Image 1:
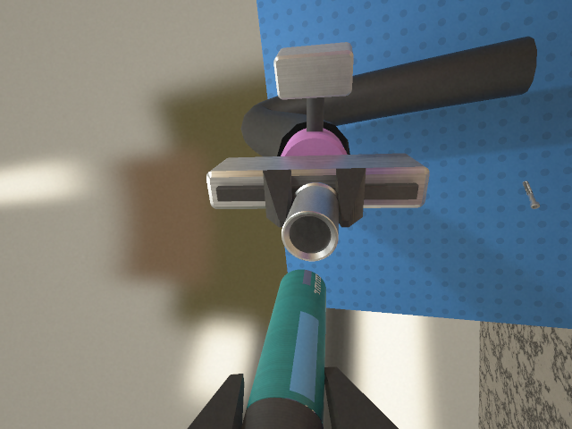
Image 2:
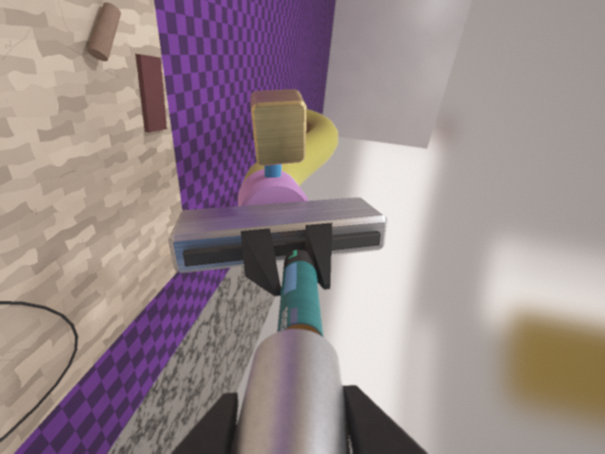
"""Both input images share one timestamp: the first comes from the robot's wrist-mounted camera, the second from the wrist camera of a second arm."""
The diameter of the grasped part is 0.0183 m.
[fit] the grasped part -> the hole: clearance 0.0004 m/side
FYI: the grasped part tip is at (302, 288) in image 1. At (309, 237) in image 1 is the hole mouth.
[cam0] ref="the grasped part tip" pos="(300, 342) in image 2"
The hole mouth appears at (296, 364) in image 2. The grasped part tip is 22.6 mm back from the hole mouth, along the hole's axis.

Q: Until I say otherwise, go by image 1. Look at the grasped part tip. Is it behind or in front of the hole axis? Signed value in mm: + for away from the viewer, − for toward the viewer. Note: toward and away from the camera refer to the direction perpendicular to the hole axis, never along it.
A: 10.7
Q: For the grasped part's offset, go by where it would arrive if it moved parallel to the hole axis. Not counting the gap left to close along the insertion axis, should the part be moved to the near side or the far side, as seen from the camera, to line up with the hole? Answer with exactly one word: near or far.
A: near
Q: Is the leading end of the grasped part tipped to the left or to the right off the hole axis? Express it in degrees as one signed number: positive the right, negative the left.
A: -2
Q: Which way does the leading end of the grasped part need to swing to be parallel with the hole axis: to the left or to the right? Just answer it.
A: Right
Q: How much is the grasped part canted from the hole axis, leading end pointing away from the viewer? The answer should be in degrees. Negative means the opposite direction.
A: 2
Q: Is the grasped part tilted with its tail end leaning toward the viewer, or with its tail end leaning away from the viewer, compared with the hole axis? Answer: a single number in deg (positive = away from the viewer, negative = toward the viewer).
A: -2
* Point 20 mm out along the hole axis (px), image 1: (303, 261)
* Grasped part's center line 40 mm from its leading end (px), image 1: (289, 382)
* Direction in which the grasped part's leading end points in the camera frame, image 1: [0.14, -0.37, 0.92]
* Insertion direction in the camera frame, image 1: [0.18, -0.40, 0.90]
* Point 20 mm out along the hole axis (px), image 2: (298, 322)
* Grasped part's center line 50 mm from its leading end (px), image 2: (299, 276)
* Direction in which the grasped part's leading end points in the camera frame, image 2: [0.01, 0.34, -0.94]
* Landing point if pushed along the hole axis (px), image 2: (297, 392)
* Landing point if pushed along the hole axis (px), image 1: (308, 257)
